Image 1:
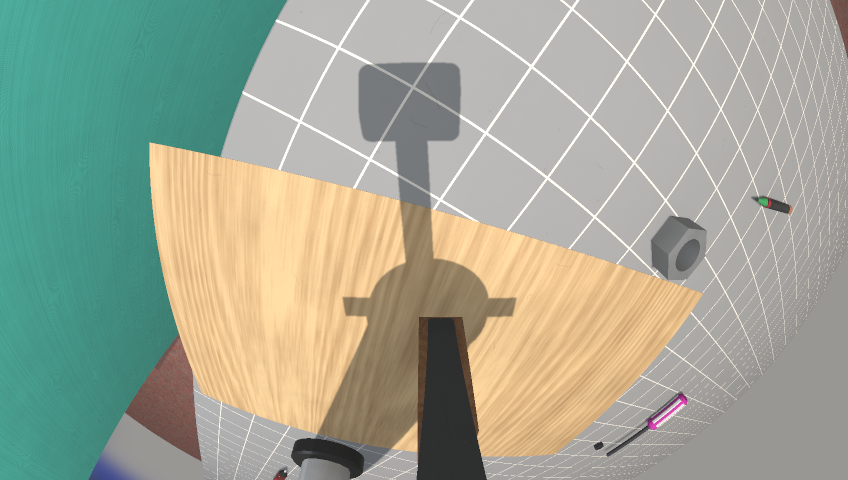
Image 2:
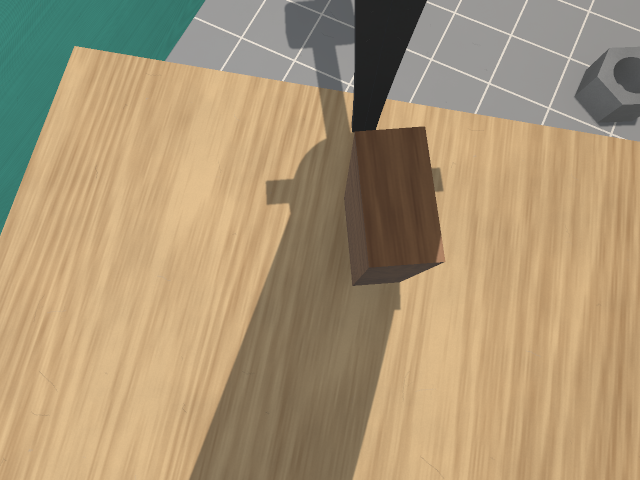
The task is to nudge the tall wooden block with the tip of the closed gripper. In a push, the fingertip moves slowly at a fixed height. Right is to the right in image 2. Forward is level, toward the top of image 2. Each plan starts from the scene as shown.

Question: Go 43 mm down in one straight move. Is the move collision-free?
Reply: No.

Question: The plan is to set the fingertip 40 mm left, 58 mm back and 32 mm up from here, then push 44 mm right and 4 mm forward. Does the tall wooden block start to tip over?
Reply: Yes.

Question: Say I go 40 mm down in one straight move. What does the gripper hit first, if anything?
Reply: The table

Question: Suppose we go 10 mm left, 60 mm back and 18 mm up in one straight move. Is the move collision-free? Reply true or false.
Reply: false
